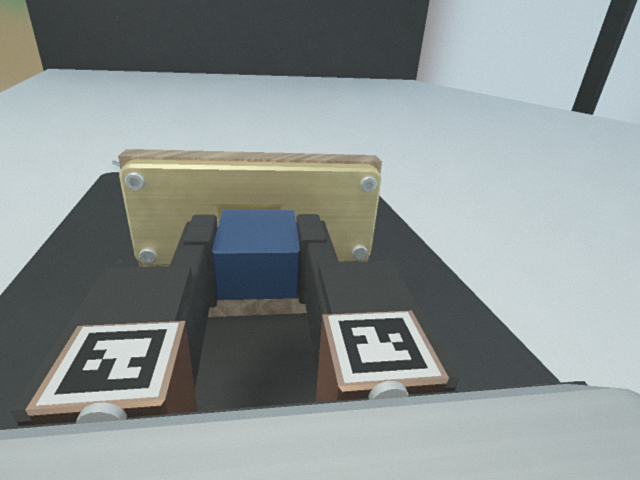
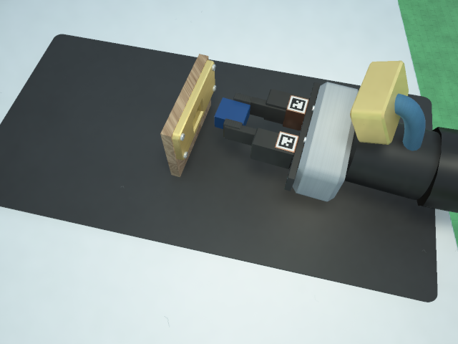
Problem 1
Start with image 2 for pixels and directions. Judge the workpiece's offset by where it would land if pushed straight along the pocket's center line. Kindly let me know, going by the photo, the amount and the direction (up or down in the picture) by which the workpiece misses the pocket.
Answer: Up, 8 mm
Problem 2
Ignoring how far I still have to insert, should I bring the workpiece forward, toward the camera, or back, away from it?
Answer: I should bring it back.
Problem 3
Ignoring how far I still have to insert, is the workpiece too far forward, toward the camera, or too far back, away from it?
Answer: It's too far forward.
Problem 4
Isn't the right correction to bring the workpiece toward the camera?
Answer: No
